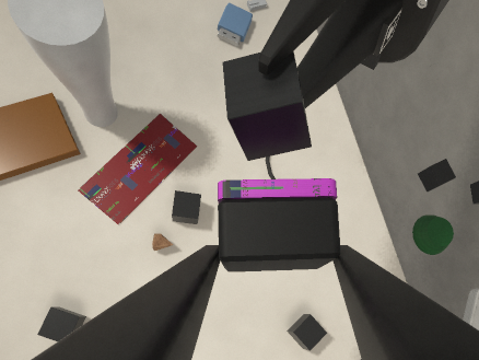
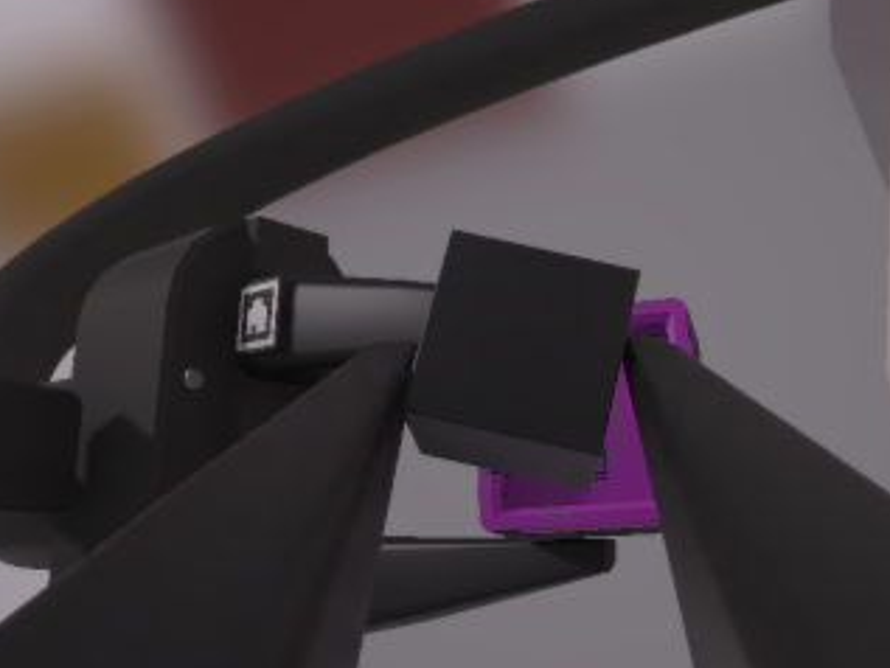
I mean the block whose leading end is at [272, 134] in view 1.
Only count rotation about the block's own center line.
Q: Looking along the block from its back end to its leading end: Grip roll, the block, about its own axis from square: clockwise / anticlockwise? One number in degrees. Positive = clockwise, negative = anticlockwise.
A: +14
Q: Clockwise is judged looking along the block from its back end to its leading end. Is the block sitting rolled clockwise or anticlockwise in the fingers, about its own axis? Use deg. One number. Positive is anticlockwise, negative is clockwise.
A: -14
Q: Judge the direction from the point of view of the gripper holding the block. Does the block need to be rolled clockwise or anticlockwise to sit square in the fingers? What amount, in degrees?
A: Anticlockwise, 14°
